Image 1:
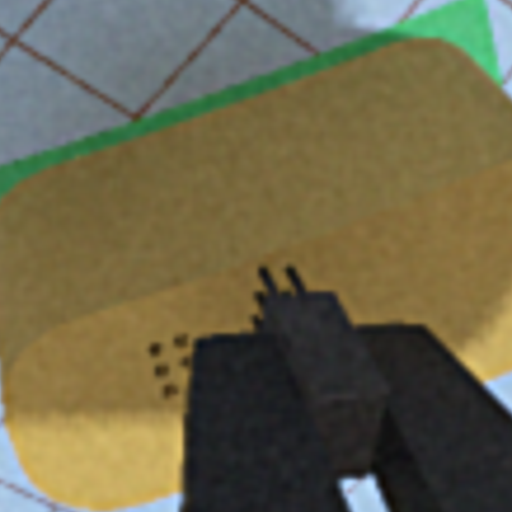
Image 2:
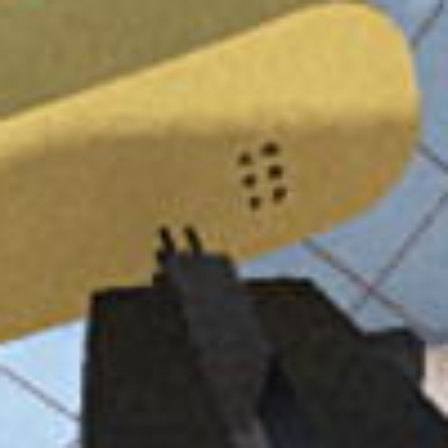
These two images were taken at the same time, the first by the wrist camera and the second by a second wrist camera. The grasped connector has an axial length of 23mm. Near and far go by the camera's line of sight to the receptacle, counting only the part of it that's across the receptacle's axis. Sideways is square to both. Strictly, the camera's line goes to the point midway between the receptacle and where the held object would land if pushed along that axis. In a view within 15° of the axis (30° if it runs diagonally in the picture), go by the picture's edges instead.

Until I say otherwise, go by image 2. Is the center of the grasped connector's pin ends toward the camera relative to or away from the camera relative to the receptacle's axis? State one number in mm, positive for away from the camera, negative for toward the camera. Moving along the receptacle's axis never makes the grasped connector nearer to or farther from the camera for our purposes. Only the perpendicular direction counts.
2.2

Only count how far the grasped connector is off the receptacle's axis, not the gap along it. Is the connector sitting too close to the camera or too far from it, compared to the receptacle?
Too far

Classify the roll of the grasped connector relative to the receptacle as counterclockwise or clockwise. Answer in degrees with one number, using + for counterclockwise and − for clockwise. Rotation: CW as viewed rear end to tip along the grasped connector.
-20

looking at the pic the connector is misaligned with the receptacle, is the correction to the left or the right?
to the right

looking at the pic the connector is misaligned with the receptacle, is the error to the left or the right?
to the left

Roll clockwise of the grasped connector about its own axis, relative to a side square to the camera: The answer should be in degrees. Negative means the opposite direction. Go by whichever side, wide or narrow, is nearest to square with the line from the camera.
26
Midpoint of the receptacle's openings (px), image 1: (176, 366)
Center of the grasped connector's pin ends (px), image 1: (272, 294)
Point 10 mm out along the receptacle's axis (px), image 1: (195, 429)
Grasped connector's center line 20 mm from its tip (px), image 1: (334, 419)
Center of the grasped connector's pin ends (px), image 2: (172, 253)
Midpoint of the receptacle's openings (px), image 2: (263, 177)
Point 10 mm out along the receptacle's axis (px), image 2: (295, 230)
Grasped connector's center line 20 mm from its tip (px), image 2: (220, 377)
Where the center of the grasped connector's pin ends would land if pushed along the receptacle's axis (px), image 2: (172, 252)
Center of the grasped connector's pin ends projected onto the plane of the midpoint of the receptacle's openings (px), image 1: (272, 293)

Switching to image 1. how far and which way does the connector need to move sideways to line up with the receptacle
10.4 mm left
